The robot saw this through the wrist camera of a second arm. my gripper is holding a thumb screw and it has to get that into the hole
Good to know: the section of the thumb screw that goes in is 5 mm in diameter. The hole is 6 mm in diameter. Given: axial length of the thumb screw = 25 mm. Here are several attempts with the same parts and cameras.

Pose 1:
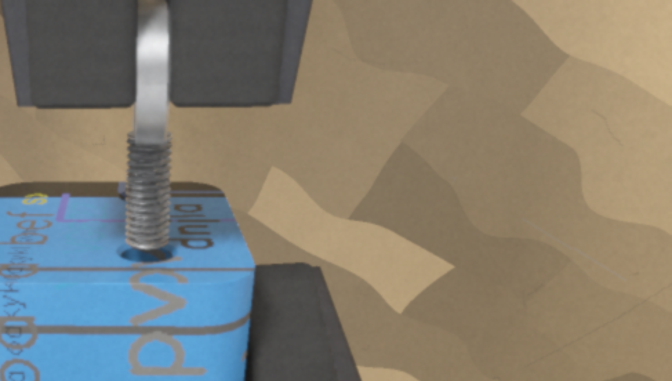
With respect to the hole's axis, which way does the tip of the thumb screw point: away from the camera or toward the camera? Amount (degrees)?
0.0°
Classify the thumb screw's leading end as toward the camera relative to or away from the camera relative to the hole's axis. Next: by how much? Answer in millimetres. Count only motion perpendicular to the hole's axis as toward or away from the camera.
0.0 mm
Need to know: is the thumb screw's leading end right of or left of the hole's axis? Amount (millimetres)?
0.0 mm
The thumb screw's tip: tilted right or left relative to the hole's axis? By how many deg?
0.0°
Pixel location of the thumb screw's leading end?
(147, 242)
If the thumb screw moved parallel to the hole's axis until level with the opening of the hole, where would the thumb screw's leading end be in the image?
(146, 251)

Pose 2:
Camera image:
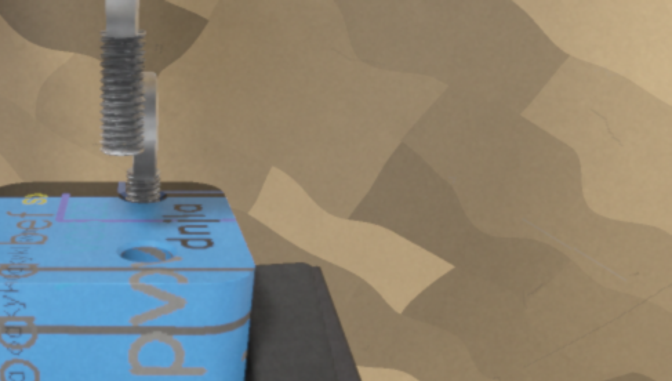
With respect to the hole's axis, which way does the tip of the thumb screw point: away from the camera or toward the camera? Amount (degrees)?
0.0°
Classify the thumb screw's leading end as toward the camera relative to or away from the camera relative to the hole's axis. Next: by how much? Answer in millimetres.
2.0 mm away
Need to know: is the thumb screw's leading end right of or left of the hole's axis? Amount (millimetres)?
2.9 mm left
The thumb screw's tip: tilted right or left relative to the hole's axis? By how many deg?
0.0°
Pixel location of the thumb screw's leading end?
(122, 151)
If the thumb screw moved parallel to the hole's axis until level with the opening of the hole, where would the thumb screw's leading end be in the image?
(121, 245)

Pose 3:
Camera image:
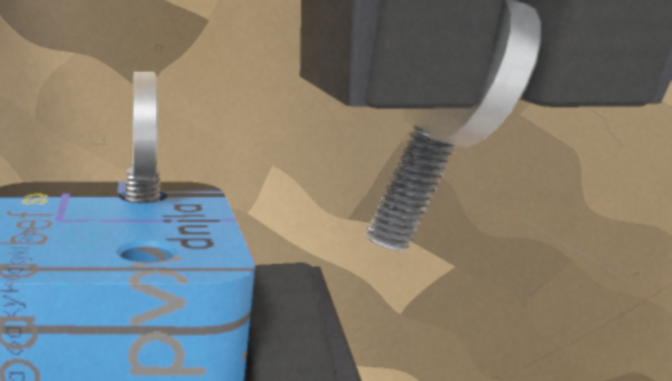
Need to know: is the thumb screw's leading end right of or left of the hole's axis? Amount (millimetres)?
25.8 mm right
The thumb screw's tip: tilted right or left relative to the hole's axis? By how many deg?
14.0° left
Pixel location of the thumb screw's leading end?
(385, 242)
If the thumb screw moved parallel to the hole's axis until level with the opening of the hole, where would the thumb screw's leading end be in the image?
(383, 255)

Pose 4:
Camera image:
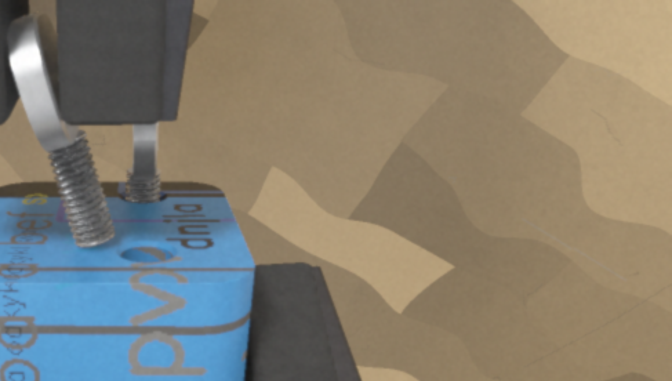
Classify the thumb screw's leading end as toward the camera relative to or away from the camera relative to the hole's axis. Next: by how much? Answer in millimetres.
2.0 mm away
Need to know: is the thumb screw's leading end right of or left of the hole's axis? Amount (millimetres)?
5.9 mm left
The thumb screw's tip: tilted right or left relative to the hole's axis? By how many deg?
15.7° right
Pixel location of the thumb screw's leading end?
(95, 239)
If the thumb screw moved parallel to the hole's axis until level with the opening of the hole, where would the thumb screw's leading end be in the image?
(95, 245)

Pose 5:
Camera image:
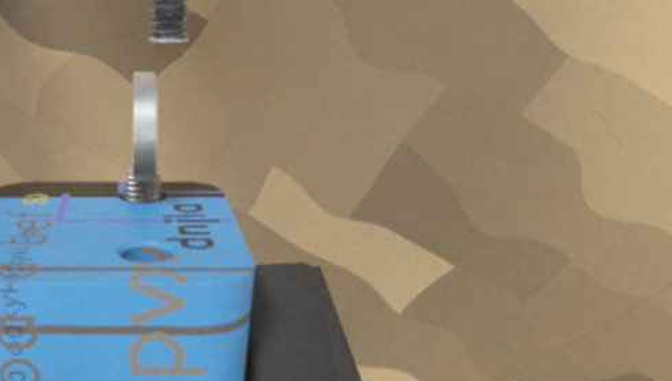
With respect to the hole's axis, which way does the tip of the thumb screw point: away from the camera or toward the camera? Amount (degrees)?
0.9° toward
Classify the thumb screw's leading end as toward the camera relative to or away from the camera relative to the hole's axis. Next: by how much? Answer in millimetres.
15.6 mm away
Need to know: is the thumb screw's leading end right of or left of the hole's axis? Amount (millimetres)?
1.8 mm right
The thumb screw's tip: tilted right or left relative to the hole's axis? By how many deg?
0.5° left
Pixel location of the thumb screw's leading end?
(168, 41)
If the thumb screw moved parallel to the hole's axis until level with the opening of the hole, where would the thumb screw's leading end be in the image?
(162, 209)

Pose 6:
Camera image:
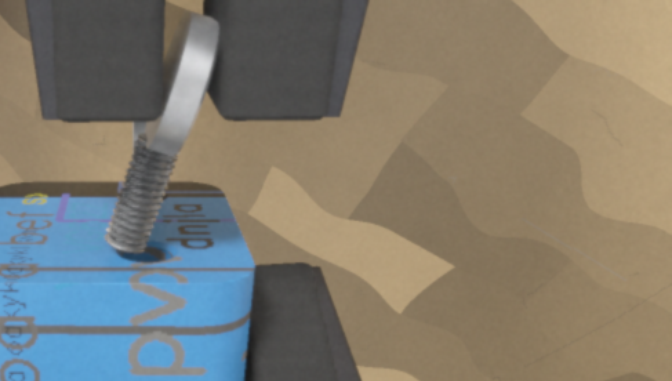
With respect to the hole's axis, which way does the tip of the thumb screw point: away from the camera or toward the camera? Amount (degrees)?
0.5° away
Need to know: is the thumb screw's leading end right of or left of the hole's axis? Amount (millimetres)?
2.6 mm left
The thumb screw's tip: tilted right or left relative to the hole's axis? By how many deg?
17.7° left
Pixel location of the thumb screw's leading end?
(124, 244)
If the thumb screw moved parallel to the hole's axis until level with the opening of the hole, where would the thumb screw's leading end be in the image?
(124, 251)

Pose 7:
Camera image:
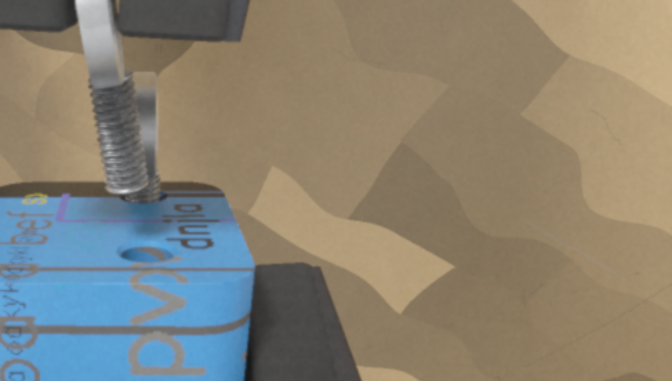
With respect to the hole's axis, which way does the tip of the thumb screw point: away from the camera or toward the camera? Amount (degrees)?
4.8° away
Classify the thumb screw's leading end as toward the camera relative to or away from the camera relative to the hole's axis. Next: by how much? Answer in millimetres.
2.4 mm away
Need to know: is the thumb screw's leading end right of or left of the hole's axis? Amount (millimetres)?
2.3 mm left
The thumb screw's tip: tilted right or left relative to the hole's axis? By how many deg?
8.9° right
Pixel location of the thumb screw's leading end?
(127, 186)
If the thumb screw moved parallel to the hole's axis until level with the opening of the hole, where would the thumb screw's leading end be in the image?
(126, 243)

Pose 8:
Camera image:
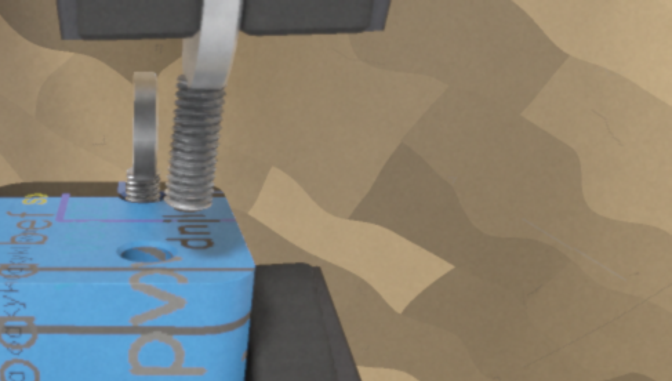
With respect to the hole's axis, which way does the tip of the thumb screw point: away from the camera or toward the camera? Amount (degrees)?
2.0° away
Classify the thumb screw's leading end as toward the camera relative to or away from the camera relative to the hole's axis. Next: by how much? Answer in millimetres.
5.1 mm toward
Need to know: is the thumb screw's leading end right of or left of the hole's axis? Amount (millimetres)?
4.2 mm right
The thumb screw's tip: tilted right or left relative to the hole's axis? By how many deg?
3.5° left
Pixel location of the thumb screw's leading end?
(187, 202)
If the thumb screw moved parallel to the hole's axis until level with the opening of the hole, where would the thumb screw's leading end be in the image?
(184, 269)
